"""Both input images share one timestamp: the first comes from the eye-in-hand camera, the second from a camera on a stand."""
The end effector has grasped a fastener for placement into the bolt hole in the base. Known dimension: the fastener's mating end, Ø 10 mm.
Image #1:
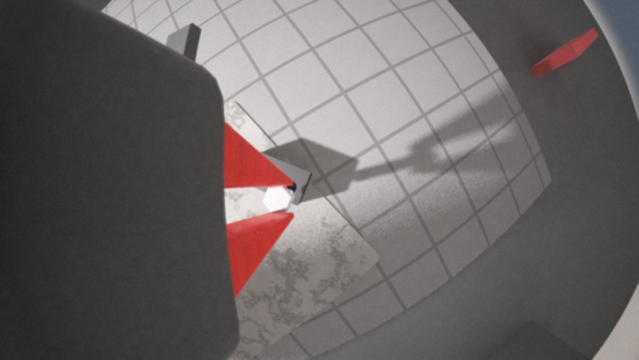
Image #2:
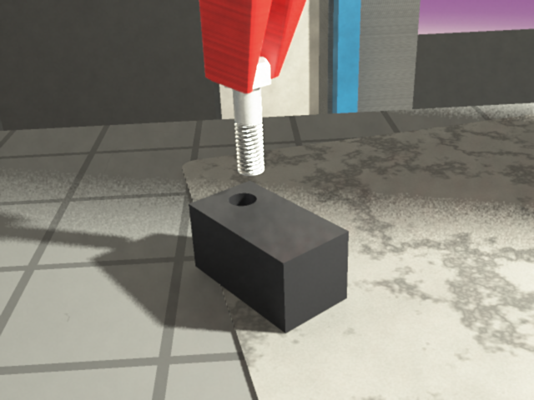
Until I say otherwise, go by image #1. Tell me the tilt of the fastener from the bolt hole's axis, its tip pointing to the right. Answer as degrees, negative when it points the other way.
0
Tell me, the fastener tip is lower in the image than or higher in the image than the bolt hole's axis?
lower
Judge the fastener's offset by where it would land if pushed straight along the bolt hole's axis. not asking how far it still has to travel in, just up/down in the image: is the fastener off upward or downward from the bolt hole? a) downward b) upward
a
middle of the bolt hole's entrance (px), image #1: (290, 186)
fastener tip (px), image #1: (288, 195)
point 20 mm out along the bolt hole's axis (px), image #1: (286, 187)
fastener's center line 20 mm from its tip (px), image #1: (283, 197)
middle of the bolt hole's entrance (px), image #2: (242, 199)
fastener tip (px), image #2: (251, 170)
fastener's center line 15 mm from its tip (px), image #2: (248, 132)
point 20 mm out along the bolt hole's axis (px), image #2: (239, 149)
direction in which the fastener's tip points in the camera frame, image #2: [0.04, 0.89, 0.46]
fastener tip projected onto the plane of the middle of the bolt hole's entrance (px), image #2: (252, 192)
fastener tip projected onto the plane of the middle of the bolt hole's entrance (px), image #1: (289, 195)
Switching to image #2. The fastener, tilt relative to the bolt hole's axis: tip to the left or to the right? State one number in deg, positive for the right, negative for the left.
0
